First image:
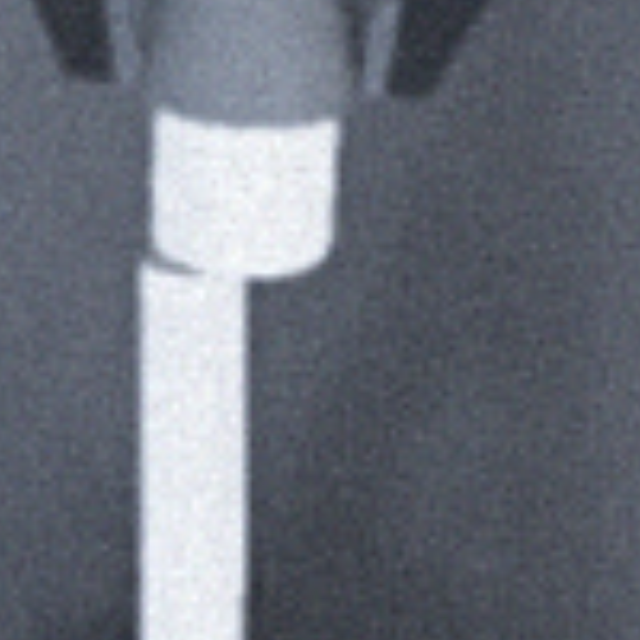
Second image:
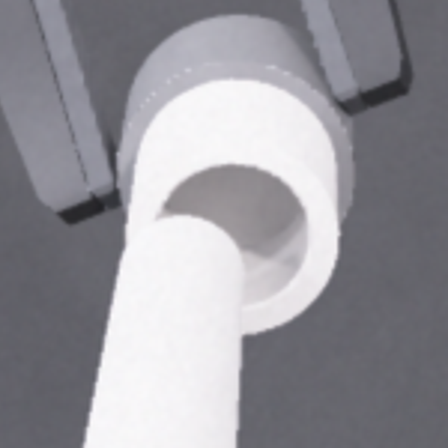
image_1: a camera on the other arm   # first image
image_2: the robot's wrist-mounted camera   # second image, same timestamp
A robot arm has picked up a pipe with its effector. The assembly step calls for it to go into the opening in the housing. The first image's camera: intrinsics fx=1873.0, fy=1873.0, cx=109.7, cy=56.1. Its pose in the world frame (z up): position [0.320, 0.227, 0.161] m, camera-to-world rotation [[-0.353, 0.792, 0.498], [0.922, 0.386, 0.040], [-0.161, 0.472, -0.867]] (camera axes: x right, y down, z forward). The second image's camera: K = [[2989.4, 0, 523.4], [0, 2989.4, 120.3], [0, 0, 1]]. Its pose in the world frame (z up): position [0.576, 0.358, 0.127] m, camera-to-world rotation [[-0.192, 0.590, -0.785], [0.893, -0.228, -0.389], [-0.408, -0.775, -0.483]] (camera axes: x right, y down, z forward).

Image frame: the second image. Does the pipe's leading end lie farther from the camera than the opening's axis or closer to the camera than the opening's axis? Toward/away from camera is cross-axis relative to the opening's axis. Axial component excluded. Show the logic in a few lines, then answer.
The second image: tip at (182, 276), opening at (232, 237)
The first image: tip at (192, 259), opening at (240, 237)
Let g be the gap along the axis, d the offset away from the second image's camera, and s the offset to the right in the second image
s ≈ -3.5 mm
In the second image it looks 3.0 mm out along the axis: 0.36 g + 0.93 d + 0.02 s = 3.0
In the first image it looks 2.2 mm out along the axis: 0.91 g - 0.36 d - 0.19 s = 2.2
Solving: g = 2.6 mm, d = 2.3 mm
Final answer: Farther
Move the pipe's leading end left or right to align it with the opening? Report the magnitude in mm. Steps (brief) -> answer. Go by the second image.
Tip at (182, 276), opening at (232, 237)
Gap along the axis ≈ 2.6 mm
Pushed straight in, it lands at (183, 263)
Its miss has a component of 47.4 px left
Scale that way ≈ 13.58 px/mm
Offset = 47.4 / 13.58 = 3.5 mm
Final answer: Right, 3.5 mm
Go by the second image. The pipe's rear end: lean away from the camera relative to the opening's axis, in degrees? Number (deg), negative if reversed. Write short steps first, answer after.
If it were straight, the pipe would be seen about 22° from end-on
It's seen about 16° from end-on
Its rear end leans 22 - 16 = 6° closer to the camera, so its tip points farther from the camera
Final answer: -6
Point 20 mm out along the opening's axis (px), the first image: (229, 435)
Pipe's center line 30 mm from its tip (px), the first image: (193, 564)
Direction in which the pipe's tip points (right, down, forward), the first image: [-0.01, -0.97, -0.22]
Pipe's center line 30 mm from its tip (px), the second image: (166, 406)
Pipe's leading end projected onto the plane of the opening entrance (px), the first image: (193, 232)
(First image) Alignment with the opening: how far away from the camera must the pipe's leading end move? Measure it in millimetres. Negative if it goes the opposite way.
-0.5
